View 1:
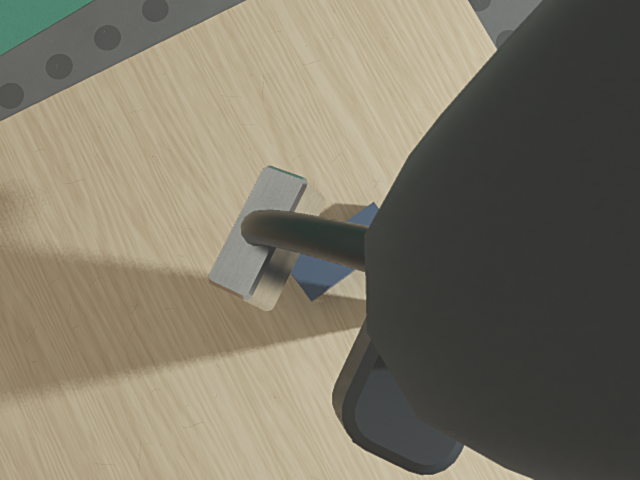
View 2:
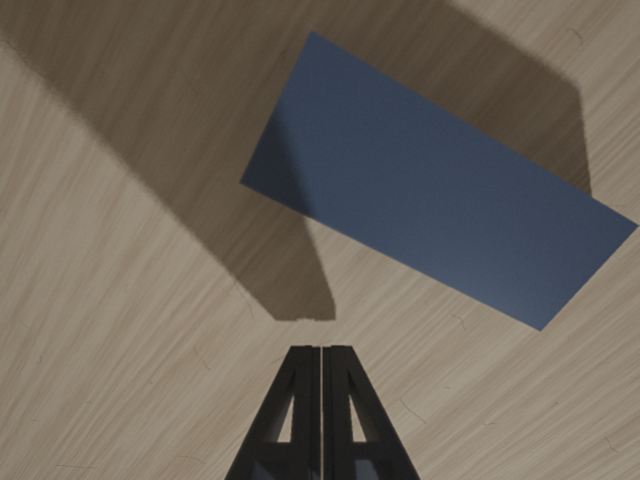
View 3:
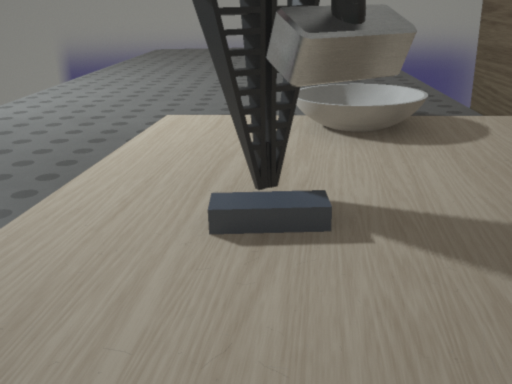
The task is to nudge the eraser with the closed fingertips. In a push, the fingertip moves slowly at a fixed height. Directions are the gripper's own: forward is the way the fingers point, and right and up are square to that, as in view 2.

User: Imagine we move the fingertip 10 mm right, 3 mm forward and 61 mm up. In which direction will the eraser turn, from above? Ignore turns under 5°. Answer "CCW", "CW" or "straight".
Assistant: CW

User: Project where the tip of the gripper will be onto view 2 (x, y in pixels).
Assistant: (384, 28)

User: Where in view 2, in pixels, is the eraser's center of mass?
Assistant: (433, 191)

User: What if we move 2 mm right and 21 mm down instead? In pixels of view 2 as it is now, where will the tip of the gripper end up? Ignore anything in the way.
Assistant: (328, 418)

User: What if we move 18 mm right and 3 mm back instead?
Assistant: (407, 362)

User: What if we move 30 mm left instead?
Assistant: (177, 353)
